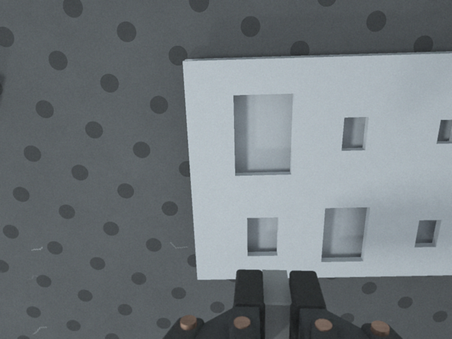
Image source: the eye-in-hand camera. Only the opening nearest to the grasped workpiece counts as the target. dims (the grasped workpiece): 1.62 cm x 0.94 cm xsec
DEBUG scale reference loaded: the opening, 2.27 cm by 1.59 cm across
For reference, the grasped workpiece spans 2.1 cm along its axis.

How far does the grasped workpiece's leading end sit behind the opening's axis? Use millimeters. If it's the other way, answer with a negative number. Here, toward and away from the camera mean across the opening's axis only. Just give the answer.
-5

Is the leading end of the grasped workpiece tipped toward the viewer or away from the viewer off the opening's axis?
away

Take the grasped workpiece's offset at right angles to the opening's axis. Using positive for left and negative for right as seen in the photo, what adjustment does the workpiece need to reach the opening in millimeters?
+1 mm

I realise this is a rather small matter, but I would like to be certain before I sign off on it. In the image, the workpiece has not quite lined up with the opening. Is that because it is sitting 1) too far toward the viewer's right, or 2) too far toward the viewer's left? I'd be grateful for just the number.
1

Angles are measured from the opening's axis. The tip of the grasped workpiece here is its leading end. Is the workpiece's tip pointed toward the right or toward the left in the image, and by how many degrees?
Toward the right, 3°

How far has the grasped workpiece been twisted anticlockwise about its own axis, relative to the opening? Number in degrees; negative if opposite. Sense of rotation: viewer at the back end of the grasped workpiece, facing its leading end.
0

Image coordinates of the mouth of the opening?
(262, 237)

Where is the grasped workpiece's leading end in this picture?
(274, 287)

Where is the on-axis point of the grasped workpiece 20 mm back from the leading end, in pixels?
(277, 321)

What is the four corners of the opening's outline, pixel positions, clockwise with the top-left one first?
(247, 217), (278, 217), (277, 255), (247, 256)

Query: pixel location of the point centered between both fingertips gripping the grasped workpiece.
(275, 299)

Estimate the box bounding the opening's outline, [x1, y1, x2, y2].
[247, 217, 278, 256]

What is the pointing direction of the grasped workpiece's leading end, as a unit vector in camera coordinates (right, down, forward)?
[0.07, -0.27, 0.96]

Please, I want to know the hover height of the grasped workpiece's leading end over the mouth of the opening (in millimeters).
46 mm

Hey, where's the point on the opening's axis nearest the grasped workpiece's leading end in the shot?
(272, 297)

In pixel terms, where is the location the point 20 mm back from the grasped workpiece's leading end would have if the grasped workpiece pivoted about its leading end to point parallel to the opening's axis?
(280, 325)

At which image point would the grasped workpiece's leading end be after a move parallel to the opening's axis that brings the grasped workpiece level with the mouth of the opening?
(263, 228)

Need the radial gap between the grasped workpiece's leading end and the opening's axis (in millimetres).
5 mm
